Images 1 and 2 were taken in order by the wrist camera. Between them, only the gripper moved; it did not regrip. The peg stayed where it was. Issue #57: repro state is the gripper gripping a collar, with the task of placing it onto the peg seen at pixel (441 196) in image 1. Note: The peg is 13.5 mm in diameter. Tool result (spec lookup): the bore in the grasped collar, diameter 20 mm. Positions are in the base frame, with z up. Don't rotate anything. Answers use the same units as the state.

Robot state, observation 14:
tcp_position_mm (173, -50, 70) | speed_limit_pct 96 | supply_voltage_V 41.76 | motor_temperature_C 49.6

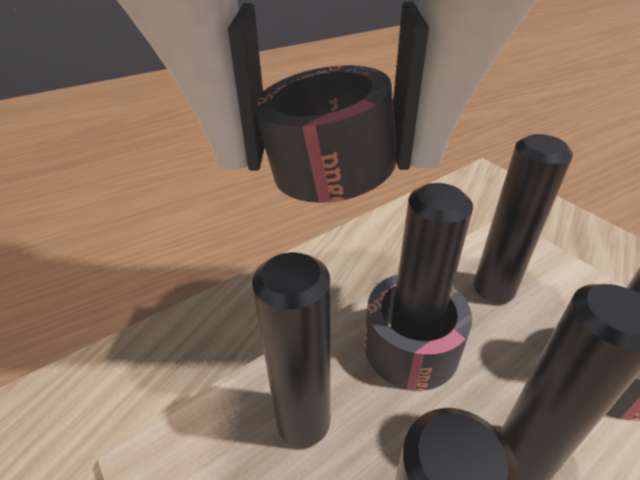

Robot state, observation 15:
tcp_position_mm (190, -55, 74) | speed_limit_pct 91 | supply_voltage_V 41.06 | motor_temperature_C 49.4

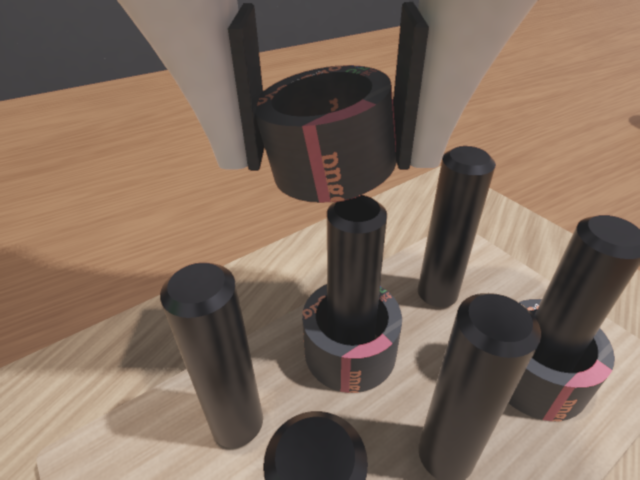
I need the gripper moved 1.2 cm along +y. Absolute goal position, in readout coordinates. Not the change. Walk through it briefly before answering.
Now at (190, -55, 74)
Move by (0, 12, 0)
x: 190 + 0 = 190
y: -55 + 12 = -43
z: 74 + 0 = 74
=> (190, -43, 74)

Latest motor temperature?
49.4 C

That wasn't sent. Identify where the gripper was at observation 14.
(173, -50, 70)
